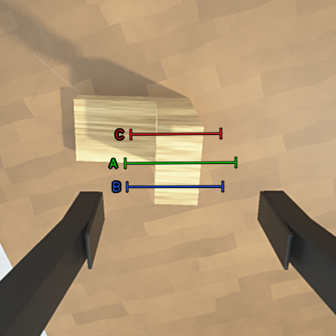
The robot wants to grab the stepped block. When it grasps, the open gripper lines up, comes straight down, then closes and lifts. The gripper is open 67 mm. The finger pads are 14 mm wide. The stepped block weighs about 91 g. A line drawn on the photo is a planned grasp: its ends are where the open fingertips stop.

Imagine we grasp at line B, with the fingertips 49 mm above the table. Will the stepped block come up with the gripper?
Yes.
